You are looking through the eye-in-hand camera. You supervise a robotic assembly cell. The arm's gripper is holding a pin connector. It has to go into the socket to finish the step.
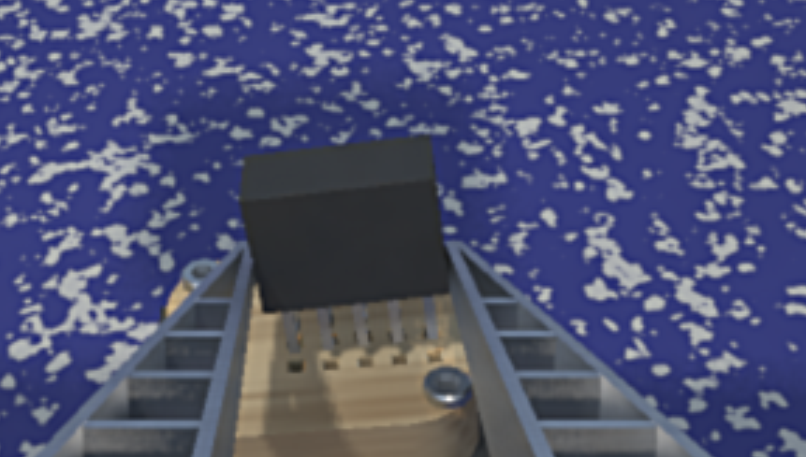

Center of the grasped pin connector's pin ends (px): [363, 331]
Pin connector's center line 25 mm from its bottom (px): [340, 192]
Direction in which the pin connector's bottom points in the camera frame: [0.14, 0.86, 0.49]
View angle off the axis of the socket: 46°
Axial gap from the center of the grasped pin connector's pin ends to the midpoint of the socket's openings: 3 mm
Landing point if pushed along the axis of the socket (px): [363, 344]
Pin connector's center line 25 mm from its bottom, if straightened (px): [356, 195]

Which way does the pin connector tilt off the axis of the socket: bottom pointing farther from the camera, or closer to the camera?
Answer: Closer

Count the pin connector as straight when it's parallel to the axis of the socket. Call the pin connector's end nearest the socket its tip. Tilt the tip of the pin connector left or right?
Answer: Left

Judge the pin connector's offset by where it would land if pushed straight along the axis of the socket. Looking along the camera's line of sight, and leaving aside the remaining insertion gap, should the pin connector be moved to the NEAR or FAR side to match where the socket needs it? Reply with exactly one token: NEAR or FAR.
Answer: NEAR

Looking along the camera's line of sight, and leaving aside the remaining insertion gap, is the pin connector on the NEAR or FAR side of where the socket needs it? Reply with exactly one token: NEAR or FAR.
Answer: FAR
